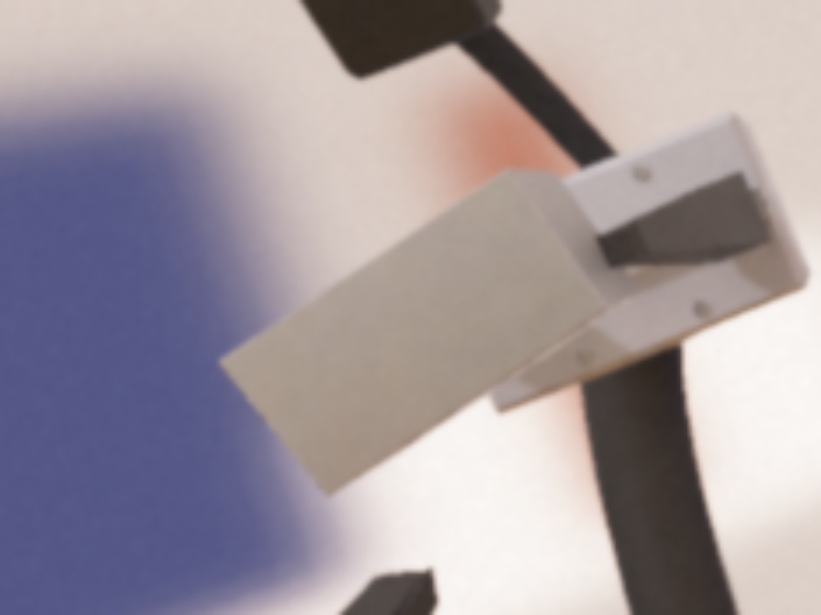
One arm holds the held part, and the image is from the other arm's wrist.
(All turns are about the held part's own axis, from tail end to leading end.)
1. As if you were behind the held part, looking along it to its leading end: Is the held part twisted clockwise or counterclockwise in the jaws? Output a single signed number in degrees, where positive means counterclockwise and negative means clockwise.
-12
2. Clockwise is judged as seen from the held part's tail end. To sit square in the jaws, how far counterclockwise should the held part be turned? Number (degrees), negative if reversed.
12
